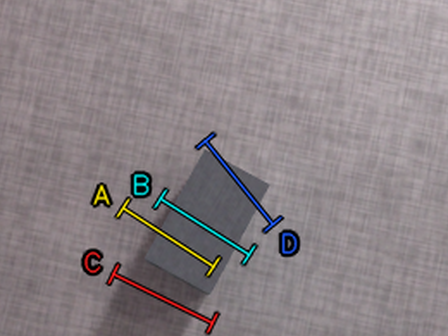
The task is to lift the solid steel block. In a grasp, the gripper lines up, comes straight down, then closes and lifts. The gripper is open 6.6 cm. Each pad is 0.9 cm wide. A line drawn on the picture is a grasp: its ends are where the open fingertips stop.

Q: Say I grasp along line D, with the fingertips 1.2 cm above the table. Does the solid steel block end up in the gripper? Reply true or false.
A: false
